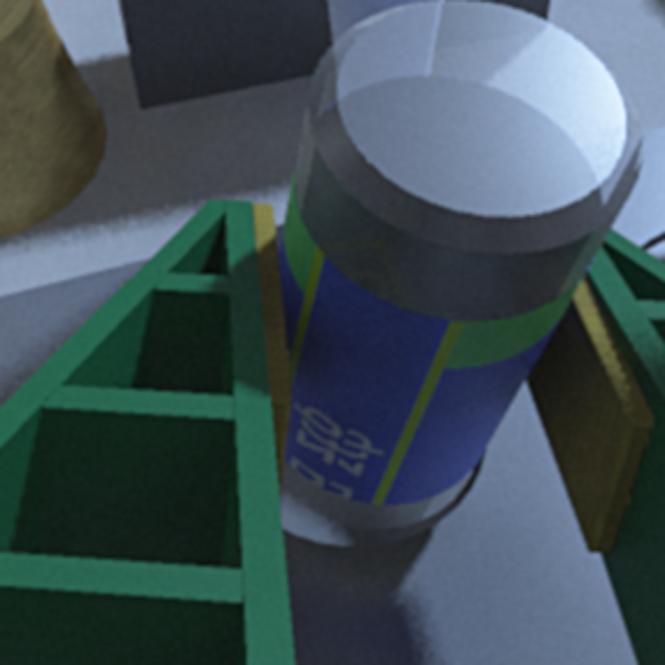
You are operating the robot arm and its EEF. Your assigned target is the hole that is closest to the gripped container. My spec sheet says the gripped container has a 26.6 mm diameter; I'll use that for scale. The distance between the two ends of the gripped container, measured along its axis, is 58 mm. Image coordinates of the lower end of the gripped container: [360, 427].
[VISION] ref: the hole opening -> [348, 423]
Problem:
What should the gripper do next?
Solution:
Tilt the gripped container's top 9° left and 5° farther from the camera, pivoting on its bottom. Shift the gripped container 4 mm farther from the camera. Then push it straight in.
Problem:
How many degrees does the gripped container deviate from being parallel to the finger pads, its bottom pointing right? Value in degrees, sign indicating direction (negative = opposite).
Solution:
0
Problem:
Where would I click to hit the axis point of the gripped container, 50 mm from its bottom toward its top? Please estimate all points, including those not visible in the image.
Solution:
[456, 165]
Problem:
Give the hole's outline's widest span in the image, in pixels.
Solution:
271 px
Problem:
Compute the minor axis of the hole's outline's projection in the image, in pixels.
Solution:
228 px
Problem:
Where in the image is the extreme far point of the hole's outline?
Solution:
[350, 316]
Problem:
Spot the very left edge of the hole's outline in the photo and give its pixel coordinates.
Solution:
[216, 417]
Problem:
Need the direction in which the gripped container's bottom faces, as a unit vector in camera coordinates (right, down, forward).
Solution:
[0.01, 0.58, 0.82]
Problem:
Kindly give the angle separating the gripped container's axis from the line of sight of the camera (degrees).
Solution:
28°
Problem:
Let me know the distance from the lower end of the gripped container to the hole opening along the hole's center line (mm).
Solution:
5 mm
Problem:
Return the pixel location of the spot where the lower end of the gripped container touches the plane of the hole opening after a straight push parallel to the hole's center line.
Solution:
[359, 450]
